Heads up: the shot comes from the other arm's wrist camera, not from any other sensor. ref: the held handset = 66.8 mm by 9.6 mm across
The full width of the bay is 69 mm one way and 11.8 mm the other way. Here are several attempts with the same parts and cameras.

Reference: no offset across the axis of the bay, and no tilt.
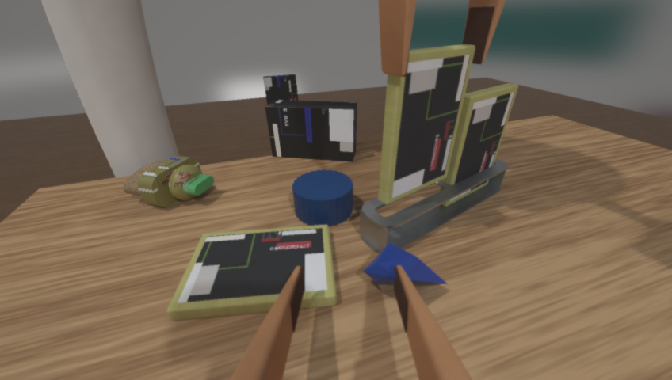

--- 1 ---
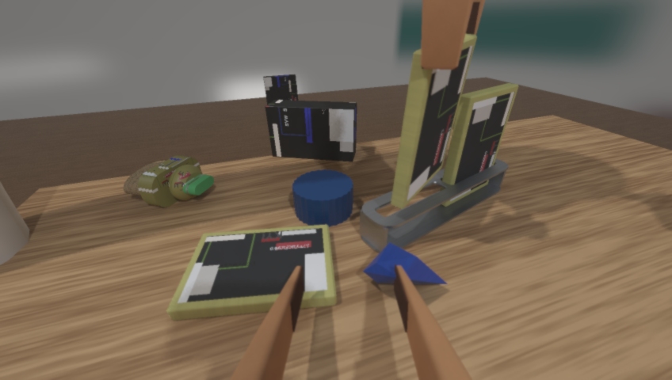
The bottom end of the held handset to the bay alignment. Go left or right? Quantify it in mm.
Left, 2 mm
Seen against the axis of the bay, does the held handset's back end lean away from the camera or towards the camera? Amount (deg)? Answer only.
Towards, 5 degrees
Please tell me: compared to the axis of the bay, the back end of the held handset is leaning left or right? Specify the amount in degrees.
Right, 2 degrees
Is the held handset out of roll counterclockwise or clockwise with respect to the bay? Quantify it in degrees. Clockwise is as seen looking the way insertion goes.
Counterclockwise, 16 degrees
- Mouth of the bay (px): [412, 197]
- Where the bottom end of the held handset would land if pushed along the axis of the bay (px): [415, 199]

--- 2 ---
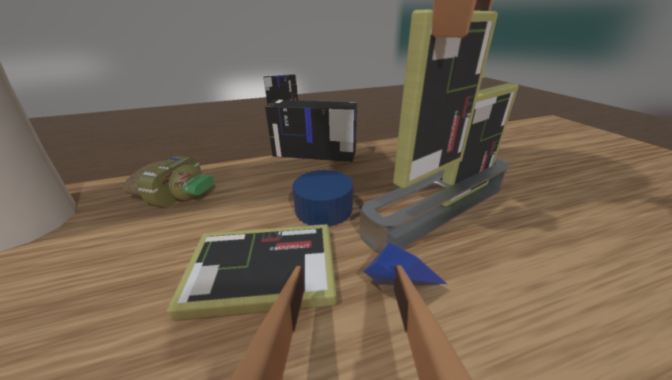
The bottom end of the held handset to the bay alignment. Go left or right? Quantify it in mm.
Left, 9 mm
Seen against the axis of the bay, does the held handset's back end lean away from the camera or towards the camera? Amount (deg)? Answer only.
Away, 1 degree
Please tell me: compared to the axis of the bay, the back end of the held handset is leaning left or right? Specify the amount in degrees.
0 degrees
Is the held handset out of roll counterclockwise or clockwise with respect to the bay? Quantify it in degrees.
Counterclockwise, 3 degrees
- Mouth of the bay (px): [412, 197]
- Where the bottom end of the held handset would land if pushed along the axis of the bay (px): [424, 202]
